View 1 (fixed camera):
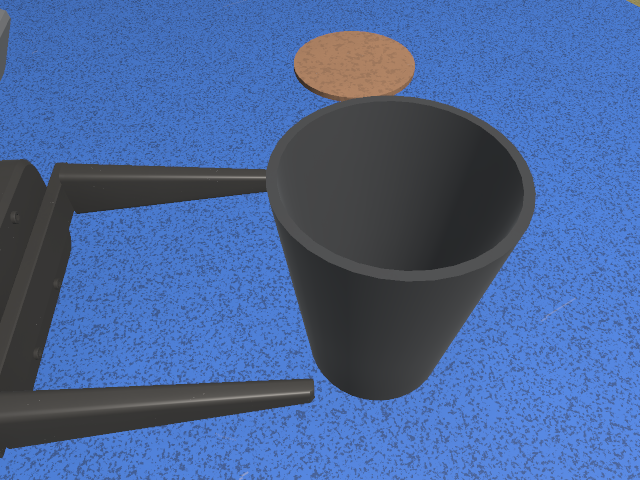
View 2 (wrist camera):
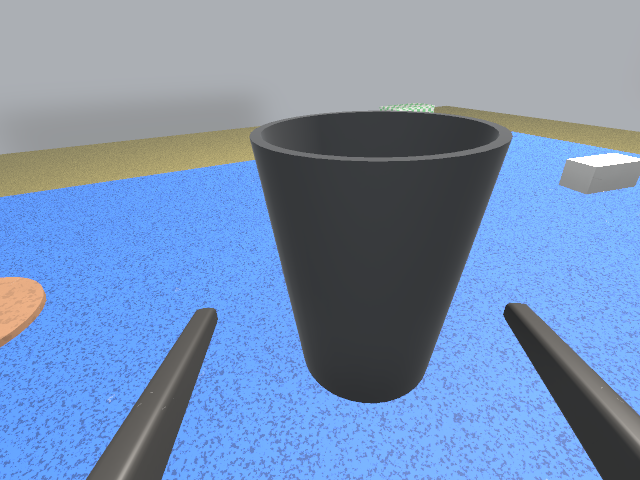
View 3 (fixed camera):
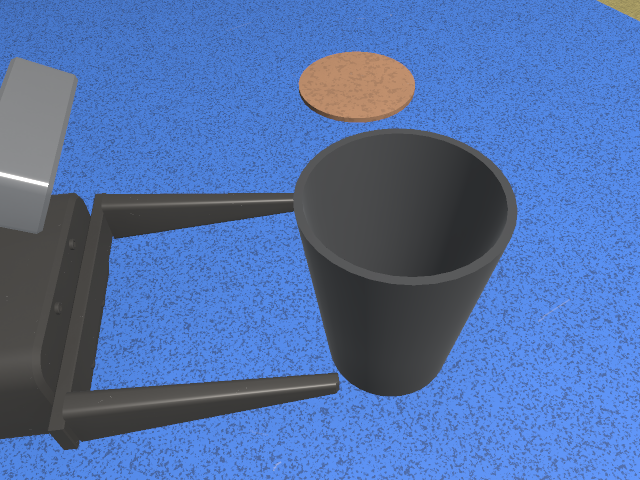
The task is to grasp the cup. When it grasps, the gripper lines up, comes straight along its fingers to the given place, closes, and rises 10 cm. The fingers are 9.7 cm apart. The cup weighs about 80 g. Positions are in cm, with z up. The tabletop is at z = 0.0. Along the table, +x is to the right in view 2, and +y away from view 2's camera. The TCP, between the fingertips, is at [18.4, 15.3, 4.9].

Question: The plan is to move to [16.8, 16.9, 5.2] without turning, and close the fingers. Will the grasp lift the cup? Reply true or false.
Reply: false
